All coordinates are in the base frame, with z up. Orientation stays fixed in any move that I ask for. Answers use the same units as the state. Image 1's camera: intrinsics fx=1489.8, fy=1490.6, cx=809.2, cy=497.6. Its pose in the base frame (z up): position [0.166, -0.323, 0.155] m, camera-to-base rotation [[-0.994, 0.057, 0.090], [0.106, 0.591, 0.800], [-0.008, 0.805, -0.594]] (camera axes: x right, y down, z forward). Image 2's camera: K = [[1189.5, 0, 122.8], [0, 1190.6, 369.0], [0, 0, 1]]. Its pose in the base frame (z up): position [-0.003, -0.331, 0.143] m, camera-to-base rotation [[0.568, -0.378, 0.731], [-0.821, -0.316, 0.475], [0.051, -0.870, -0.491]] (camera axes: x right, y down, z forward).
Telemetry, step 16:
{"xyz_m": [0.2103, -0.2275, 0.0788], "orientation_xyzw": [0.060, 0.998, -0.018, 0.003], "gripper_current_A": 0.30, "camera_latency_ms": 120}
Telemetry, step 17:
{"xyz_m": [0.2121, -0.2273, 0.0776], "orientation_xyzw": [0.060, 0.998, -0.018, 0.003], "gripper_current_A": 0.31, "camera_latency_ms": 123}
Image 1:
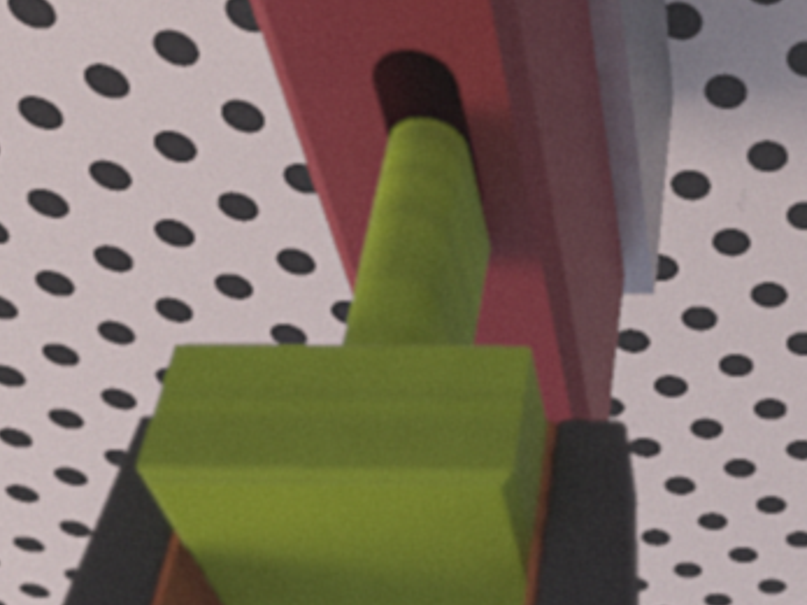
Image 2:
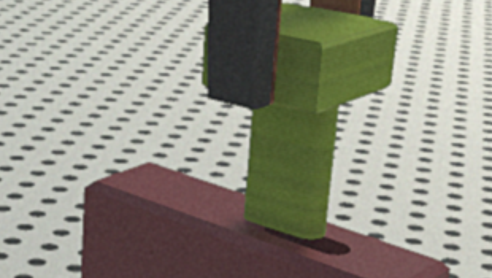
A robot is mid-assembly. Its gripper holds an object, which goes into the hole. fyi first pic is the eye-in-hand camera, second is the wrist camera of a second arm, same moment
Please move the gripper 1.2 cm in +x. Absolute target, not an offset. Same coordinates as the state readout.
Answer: [0.2241, -0.2273, 0.0776]

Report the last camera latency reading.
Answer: 123 ms

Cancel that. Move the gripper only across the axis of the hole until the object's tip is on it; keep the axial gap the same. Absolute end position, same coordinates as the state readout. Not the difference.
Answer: [0.2115, -0.2332, 0.0776]

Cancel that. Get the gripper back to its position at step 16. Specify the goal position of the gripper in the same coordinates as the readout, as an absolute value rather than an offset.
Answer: [0.2103, -0.2275, 0.0788]
